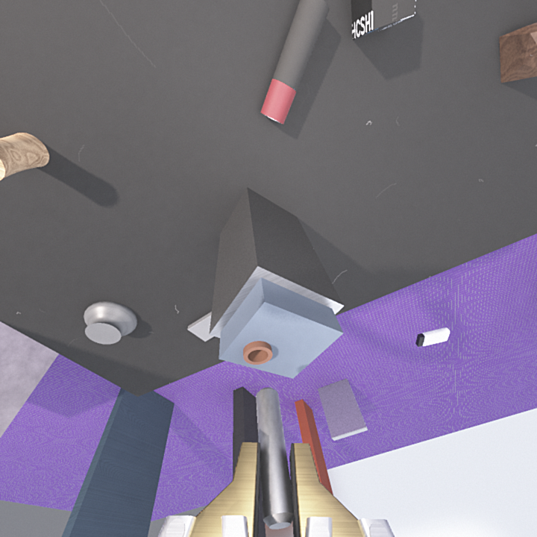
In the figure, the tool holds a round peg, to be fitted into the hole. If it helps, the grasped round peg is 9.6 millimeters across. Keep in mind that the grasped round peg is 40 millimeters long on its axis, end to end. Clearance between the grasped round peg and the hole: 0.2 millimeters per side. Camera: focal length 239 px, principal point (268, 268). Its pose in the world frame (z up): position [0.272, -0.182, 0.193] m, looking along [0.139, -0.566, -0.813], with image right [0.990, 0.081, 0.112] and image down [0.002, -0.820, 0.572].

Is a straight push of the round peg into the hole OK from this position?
No. Swing the round peg's tail end 3° to the far side, pivoting on its leading end. Shift the round peg 2 mm left and 2 mm to the near side. Then slide it straight in.
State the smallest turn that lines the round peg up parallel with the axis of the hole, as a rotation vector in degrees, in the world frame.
[3, 1, 0]
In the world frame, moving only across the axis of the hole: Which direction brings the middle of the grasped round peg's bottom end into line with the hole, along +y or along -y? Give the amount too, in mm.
1 mm +y
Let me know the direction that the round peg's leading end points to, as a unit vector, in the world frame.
[0.02, -0.06, -1.00]
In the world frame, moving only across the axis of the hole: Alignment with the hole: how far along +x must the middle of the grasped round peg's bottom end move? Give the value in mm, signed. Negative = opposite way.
-3
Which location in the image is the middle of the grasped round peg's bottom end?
(266, 391)
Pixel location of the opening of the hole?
(258, 356)
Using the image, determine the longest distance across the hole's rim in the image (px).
20
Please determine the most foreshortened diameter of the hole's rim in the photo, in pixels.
12
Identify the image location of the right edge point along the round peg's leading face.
(274, 390)
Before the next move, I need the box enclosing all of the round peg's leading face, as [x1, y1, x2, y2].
[259, 387, 274, 395]
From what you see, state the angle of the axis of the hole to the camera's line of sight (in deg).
55
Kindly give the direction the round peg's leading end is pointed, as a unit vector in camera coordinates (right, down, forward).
[-0.10, -0.53, 0.84]
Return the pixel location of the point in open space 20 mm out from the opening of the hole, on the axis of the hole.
(261, 397)
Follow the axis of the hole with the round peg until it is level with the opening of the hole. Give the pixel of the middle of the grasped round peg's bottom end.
(263, 357)
